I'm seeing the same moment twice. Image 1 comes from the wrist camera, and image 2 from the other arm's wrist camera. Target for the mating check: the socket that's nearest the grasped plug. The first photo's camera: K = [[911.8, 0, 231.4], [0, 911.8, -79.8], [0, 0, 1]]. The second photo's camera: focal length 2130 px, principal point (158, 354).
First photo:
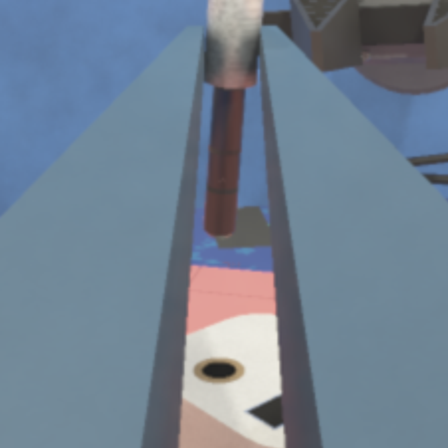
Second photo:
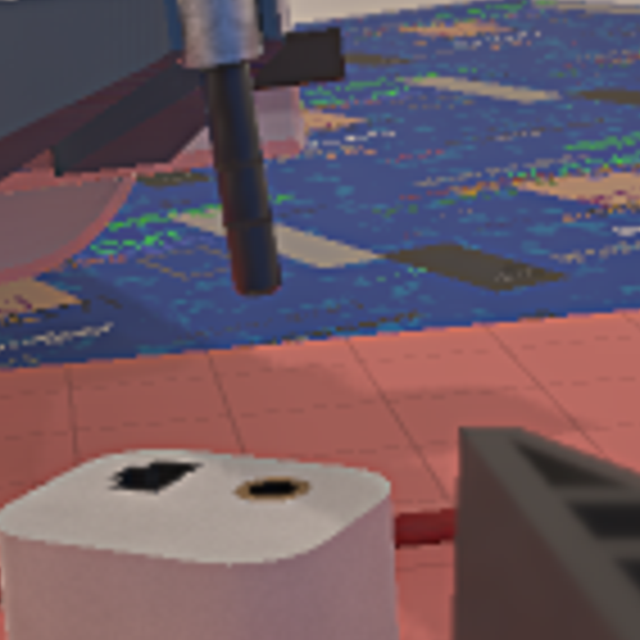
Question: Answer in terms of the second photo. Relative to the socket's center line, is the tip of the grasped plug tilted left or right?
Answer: Right
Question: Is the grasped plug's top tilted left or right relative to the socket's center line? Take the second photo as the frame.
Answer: Left
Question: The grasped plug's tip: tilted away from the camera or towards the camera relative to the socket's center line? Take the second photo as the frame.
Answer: Towards
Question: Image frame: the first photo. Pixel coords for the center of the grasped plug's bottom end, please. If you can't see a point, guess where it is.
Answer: (218, 233)
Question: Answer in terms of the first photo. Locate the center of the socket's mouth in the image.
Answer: (219, 370)
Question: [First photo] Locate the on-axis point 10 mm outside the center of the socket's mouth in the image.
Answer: (219, 318)
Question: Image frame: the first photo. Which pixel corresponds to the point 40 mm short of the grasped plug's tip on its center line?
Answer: (233, 29)
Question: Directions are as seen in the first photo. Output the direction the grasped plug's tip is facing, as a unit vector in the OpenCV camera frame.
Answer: [-0.07, 0.99, 0.08]
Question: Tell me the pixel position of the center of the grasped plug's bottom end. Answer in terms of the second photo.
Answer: (259, 293)
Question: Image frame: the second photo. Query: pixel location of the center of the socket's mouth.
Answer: (272, 489)
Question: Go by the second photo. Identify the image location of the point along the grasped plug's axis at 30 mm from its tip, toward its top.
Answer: (222, 60)
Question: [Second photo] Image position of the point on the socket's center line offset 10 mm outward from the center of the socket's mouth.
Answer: (267, 416)
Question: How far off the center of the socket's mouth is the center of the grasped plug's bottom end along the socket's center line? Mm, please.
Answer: 26 mm
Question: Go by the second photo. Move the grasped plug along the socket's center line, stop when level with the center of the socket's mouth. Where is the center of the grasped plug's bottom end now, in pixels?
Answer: (273, 489)
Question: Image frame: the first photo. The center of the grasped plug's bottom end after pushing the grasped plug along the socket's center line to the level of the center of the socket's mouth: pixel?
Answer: (218, 370)
